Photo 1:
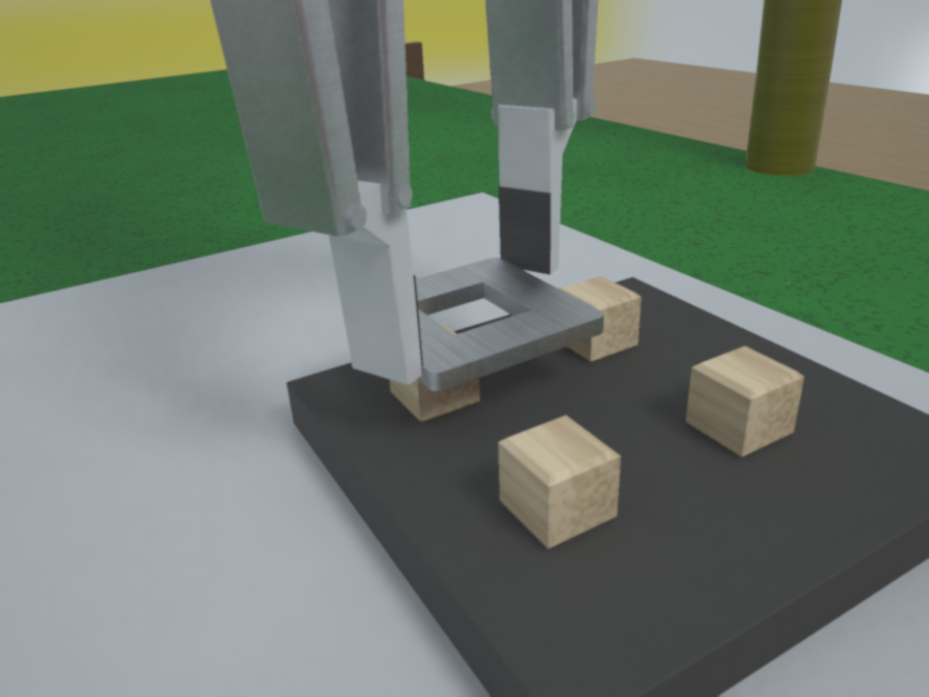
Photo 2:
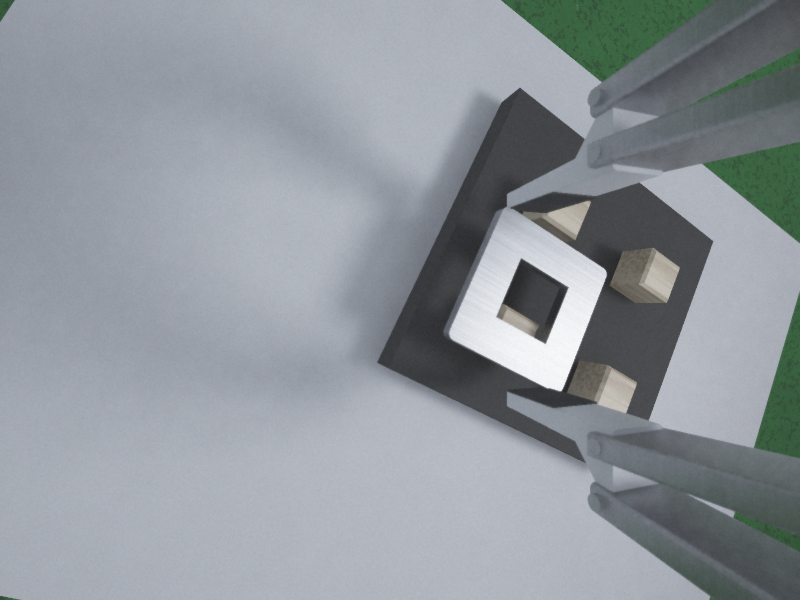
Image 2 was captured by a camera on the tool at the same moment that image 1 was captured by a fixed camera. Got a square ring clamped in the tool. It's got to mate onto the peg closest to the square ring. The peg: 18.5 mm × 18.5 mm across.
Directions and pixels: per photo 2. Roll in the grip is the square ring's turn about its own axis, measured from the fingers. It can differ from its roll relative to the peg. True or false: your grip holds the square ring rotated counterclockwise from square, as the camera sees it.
False
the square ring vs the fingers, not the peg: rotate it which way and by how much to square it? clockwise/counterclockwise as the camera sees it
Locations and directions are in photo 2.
counterclockwise, 26°
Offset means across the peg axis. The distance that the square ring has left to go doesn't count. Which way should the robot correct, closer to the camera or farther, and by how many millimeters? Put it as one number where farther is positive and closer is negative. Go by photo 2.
-4 mm
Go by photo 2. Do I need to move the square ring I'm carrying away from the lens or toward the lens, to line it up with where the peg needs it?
I need to move it toward the lens.
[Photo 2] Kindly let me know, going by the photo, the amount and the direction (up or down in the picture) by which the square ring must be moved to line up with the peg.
Down, 14 mm
